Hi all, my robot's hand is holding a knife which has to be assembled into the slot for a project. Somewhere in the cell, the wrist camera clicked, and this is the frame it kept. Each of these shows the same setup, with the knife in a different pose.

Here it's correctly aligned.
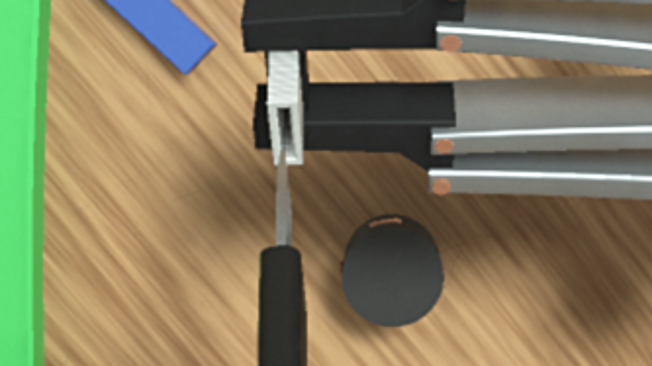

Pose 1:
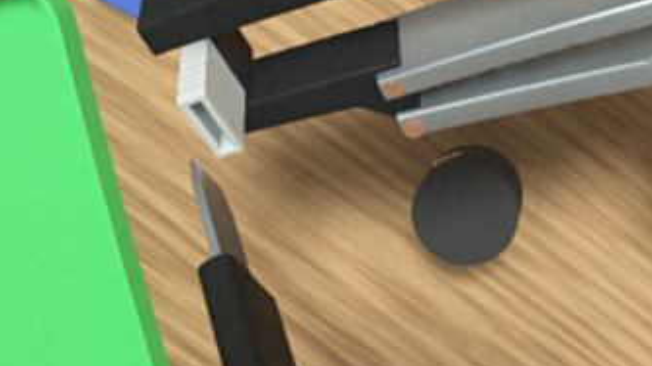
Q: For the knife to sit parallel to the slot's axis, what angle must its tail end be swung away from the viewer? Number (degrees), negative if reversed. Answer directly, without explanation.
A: 3
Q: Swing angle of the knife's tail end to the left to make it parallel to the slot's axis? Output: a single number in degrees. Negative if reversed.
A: 13
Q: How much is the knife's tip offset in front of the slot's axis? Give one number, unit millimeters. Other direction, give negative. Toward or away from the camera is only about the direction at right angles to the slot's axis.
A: -5.7

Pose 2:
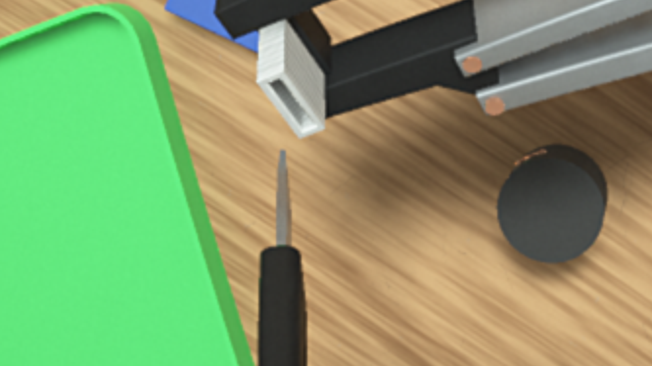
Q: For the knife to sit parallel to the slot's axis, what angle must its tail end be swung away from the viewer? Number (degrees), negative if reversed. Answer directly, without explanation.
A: 0
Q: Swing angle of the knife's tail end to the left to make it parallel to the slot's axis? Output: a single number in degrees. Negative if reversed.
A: 0
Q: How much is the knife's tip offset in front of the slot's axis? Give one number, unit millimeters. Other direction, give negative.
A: -9.1

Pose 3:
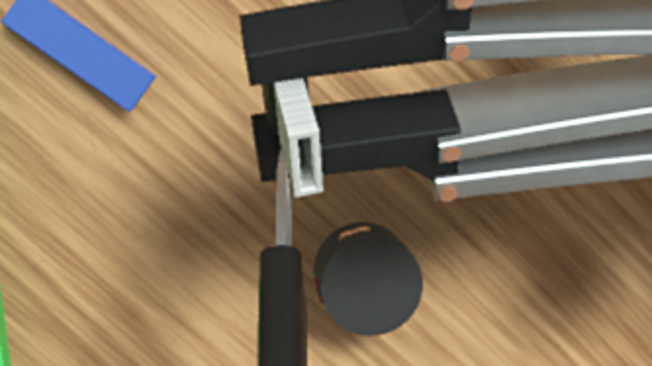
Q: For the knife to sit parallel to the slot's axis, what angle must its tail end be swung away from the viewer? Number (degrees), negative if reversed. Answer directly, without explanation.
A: 2
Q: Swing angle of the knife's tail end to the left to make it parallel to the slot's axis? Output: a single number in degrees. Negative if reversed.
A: -11
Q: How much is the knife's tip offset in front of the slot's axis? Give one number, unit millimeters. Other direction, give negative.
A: 2.0

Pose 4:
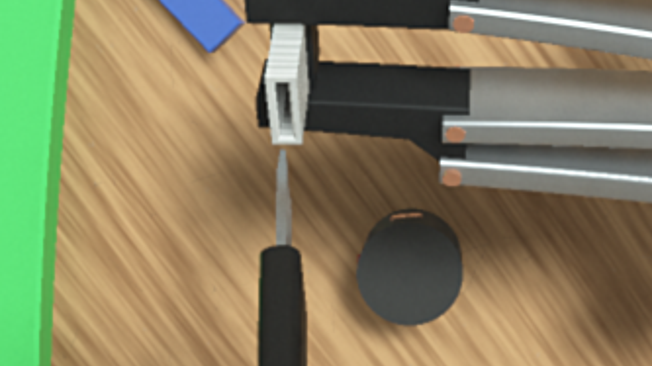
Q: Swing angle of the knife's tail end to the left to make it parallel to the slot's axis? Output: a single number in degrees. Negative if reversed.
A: 4
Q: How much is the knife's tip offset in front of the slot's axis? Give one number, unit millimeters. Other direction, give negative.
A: -12.2

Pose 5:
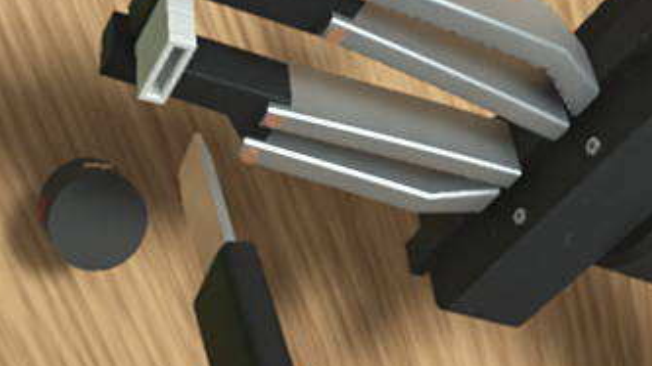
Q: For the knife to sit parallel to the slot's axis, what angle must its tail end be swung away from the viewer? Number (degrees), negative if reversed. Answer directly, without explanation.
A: -4
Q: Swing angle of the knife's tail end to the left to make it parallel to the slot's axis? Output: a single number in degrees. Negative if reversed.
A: 8
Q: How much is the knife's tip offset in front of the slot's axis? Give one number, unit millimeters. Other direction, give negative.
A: 2.3

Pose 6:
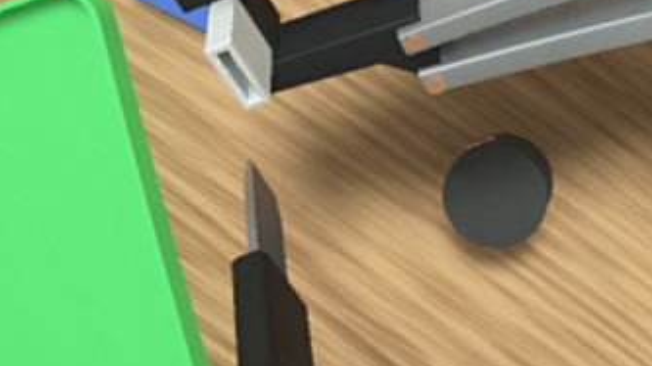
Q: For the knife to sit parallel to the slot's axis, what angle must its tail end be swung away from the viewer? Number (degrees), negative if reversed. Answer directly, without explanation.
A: 2
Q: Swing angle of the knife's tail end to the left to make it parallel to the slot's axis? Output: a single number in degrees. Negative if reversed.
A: 4
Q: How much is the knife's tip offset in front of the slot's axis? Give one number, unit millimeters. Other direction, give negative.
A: -10.1

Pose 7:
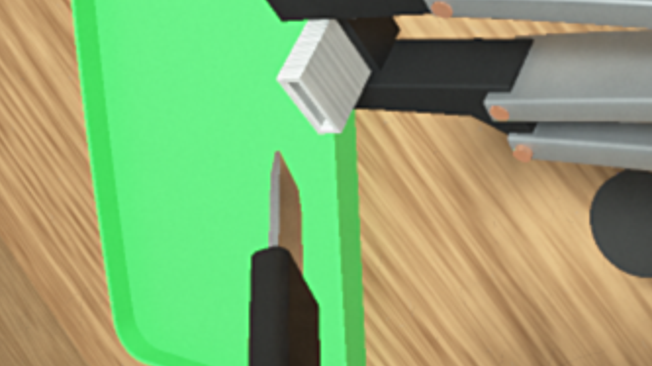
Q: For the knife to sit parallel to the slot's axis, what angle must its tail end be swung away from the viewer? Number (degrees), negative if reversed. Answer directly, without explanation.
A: 20
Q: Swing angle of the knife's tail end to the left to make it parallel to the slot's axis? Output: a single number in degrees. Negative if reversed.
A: 18
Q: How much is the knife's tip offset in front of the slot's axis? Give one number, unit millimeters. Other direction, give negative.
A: -1.8
